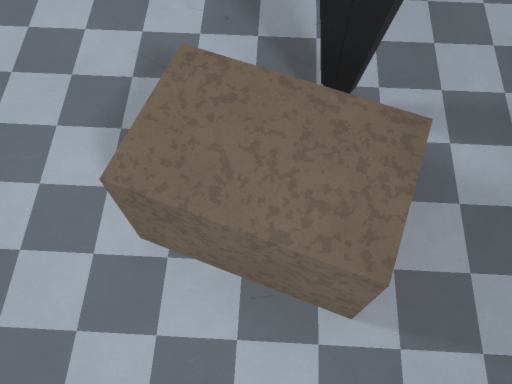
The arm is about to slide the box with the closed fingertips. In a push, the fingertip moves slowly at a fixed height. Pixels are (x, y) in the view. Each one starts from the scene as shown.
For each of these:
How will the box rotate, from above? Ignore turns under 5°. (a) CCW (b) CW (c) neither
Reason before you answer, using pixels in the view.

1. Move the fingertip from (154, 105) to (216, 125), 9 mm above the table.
Center of mass: (269, 185)
Looking along the push, its line passes 29 mm left of the center of mass.
Pushing on the left turns it clockwise.
Answer: b

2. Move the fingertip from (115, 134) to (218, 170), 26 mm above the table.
Center of mass: (269, 185)
The line of the push goes through the center of mass.
That leaves almost no lever to turn it.
Answer: c

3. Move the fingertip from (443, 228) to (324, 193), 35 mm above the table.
Center of mass: (269, 185)
The line of the push goes through the center of mass.
That leaves almost no lever to turn it.
Answer: c

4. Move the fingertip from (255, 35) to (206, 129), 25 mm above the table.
Center of mass: (269, 185)
Looking along the push, its line passes 35 mm right of the center of mass.
Pushing on the right turns it counterclockwise.
Answer: a

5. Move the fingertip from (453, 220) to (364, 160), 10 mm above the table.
Center of mass: (269, 185)
Looking along the push, its line passes 45 mm right of the center of mass.
Pushing on the right turns it counterclockwise.
Answer: a

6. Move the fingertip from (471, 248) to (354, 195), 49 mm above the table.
Center of mass: (269, 185)
The line of the push goes through the center of mass.
That leaves almost no lever to turn it.
Answer: c

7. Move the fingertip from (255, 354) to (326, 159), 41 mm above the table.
Center of mass: (269, 185)
Looking along the push, its line passes 18 mm right of the center of mass.
Pushing on the right turns it counterclockwise.
Answer: a
